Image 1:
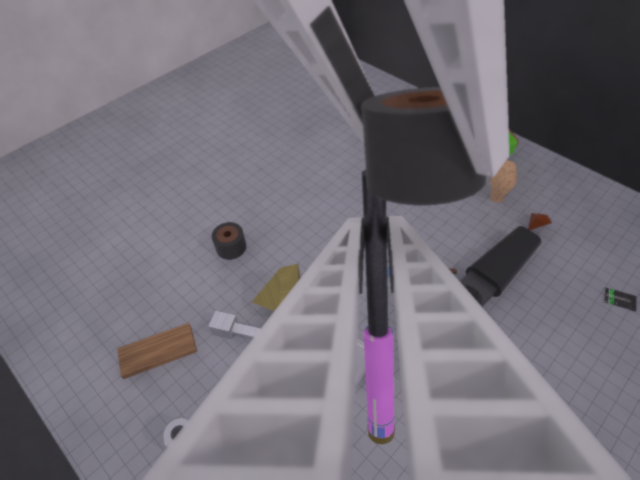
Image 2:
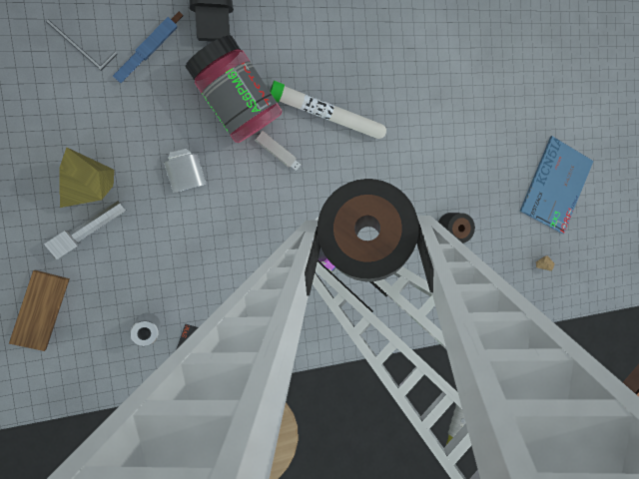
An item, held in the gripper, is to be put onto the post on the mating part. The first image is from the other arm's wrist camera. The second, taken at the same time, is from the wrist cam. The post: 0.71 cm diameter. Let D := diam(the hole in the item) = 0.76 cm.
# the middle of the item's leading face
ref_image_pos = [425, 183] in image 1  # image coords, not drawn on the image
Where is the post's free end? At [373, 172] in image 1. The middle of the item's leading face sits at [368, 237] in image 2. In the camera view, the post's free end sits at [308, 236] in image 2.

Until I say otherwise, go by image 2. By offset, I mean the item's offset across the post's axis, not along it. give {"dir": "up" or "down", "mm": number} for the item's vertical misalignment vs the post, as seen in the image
{"dir": "down", "mm": 1}

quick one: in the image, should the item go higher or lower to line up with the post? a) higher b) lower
a

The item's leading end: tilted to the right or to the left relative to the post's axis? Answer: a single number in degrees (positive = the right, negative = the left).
2

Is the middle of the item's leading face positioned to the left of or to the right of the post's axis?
right
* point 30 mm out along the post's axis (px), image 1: [370, 64]
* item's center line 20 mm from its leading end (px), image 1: [424, 104]
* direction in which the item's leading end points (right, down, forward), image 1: [0.10, 0.89, 0.44]
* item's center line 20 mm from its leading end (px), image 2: [367, 228]
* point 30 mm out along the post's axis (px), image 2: [298, 220]
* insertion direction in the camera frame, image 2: [0.07, 0.15, 0.99]
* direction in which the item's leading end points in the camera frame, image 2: [0.11, 0.15, 0.98]
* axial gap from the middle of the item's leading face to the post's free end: 2 mm
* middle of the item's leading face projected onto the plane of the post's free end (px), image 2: [368, 238]
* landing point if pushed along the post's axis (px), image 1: [424, 192]
